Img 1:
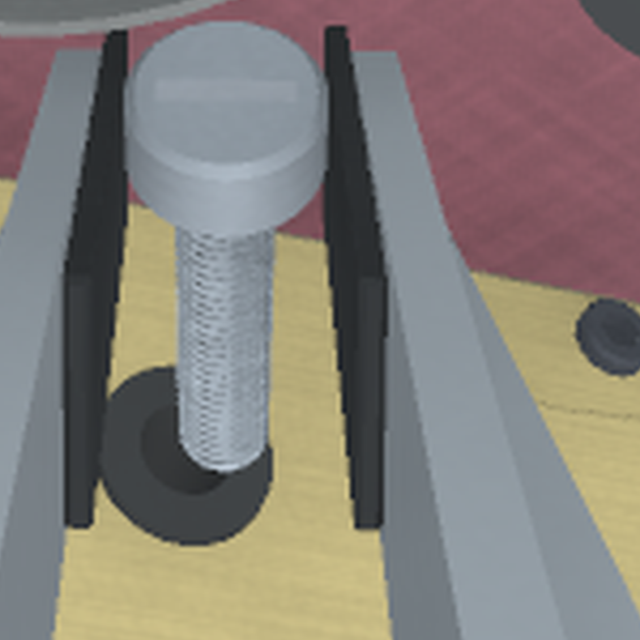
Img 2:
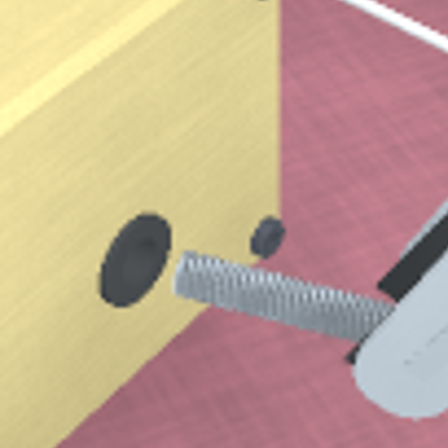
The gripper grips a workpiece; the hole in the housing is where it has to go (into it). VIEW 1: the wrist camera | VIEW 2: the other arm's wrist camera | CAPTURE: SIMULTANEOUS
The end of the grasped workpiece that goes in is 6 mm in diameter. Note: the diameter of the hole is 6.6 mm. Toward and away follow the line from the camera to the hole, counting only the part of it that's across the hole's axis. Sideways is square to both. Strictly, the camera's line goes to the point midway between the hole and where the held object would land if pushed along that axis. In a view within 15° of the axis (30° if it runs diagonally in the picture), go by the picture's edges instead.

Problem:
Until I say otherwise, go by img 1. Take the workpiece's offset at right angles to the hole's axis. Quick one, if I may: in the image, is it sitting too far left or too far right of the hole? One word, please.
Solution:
right
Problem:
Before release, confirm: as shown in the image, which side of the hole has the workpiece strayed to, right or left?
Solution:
Right
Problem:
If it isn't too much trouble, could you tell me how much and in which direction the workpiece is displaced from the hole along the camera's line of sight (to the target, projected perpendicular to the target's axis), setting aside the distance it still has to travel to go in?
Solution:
2.3 mm toward the camera
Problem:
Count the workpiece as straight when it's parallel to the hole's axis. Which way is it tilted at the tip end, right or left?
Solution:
right
